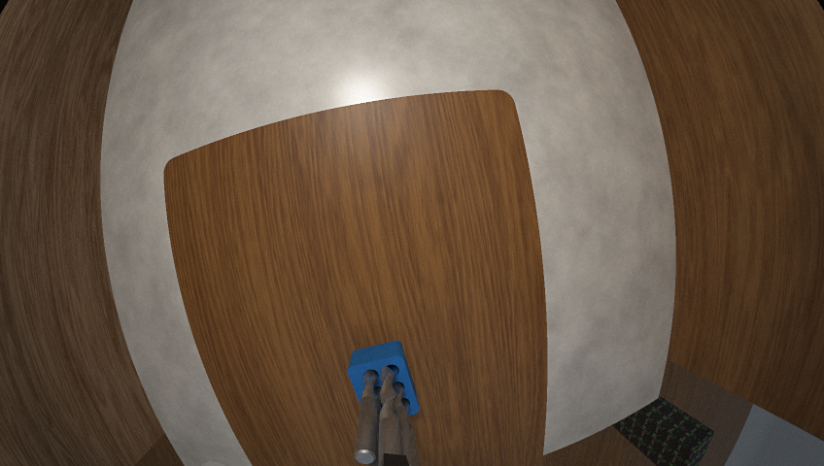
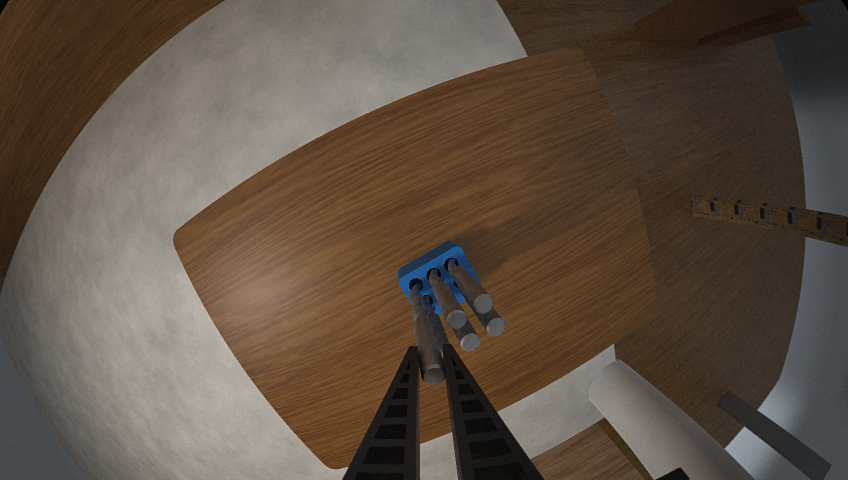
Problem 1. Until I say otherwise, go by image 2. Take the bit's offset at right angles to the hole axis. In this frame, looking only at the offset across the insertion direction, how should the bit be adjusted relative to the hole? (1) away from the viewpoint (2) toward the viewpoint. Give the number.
2

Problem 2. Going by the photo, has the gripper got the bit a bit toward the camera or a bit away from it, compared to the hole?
A bit away from the camera, 3.0 mm.

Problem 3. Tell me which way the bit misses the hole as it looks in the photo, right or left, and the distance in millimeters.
Left, 1.4 millimeters
